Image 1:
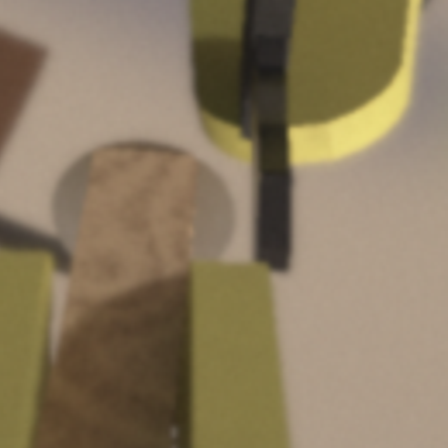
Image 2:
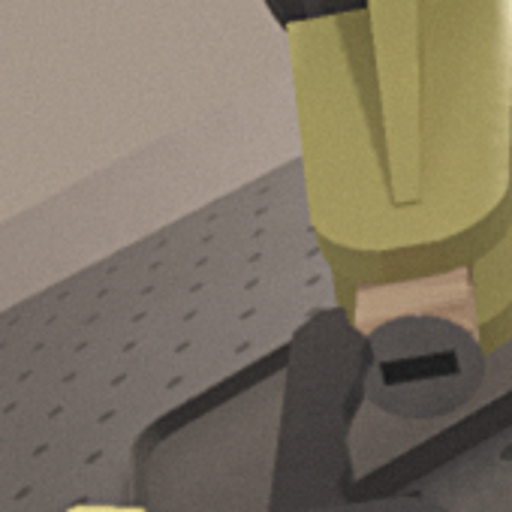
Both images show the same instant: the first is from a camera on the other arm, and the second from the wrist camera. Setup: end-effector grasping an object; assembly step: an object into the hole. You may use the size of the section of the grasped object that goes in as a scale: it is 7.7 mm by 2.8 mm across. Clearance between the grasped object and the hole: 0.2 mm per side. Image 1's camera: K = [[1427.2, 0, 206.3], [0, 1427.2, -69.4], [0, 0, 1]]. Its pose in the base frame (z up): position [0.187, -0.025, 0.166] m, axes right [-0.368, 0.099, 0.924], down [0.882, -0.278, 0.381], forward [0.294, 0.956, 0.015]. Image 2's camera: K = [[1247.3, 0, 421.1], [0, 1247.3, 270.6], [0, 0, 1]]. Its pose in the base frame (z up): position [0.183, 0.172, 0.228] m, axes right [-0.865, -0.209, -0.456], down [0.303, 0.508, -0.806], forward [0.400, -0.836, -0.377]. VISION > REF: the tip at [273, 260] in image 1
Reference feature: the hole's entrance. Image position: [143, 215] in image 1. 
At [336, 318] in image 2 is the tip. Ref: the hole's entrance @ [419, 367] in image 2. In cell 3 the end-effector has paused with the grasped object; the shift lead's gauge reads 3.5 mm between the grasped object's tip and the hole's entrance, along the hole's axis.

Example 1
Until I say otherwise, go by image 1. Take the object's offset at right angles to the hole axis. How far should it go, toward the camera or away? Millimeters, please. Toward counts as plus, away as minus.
+6 mm
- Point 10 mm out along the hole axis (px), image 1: [155, 132]
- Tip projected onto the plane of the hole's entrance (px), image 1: [272, 292]
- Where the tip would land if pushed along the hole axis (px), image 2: [337, 299]
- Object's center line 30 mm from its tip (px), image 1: [269, 50]
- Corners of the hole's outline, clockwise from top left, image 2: [378, 362], [454, 349], [460, 373], [384, 386]
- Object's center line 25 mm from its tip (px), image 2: [320, 500]
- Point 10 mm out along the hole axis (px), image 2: [421, 429]

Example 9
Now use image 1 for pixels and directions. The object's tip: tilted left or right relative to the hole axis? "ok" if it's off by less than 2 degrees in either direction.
ok
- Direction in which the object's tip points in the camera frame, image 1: [-0.03, 0.47, -0.88]
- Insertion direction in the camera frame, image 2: [-0.02, -0.54, 0.84]
